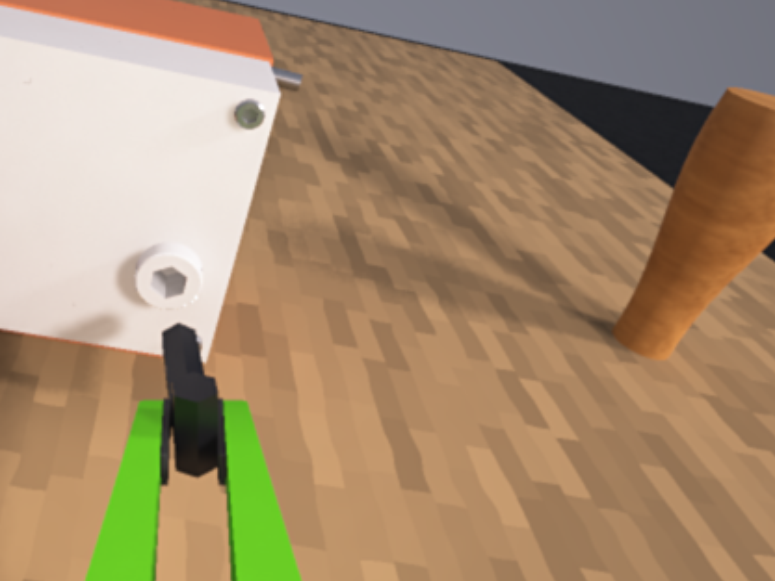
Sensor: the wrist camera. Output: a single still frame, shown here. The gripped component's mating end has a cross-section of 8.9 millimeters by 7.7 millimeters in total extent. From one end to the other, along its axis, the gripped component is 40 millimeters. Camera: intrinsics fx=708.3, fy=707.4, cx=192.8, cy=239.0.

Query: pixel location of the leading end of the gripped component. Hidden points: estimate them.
[178, 337]

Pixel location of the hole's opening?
[168, 282]

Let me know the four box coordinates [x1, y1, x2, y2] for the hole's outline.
[150, 266, 186, 298]

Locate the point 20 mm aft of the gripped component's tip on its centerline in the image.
[187, 391]

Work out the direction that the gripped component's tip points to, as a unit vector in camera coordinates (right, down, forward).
[-0.10, -0.41, 0.90]

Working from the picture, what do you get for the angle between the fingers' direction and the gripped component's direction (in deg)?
6

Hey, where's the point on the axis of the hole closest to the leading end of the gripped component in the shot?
[166, 313]

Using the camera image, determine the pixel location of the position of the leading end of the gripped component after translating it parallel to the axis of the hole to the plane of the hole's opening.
[179, 305]

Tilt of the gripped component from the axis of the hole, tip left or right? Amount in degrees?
6 deg left

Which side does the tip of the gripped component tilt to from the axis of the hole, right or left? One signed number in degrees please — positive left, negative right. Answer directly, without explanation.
+6

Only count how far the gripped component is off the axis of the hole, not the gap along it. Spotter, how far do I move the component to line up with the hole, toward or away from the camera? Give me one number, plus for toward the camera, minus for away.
+6.5 mm

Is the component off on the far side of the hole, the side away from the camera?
Yes

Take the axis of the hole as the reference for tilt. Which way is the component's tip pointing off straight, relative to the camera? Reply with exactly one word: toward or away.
away

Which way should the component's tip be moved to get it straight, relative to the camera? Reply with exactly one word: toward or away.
toward

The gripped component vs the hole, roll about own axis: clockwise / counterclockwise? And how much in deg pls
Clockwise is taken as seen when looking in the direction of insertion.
12 deg counterclockwise

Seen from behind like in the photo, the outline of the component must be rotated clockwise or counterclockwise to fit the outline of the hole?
clockwise
